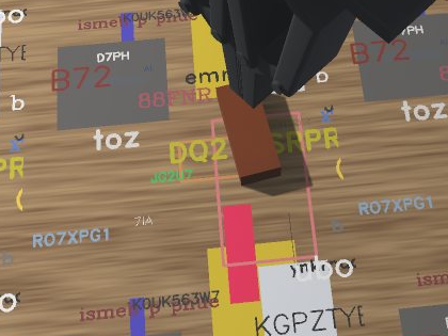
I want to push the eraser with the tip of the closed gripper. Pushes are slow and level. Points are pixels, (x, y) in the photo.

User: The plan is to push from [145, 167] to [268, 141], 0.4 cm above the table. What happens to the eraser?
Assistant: It slides, and turns counterclockwise by about 30° (seen from above).
